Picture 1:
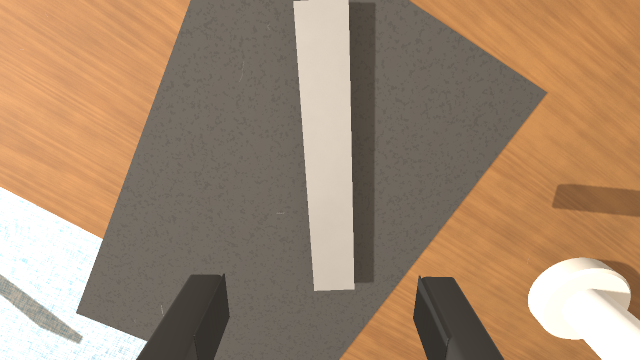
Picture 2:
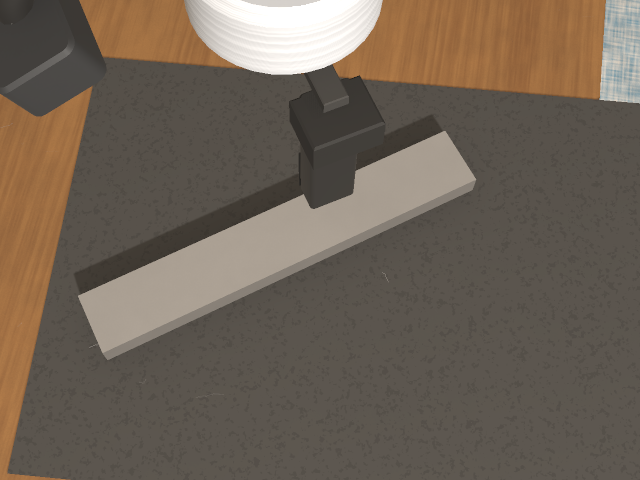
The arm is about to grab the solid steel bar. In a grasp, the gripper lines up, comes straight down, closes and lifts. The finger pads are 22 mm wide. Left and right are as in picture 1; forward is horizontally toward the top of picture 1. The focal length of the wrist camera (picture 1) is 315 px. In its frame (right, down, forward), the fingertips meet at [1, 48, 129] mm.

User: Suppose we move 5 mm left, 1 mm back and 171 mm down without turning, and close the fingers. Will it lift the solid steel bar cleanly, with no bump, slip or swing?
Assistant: Yes
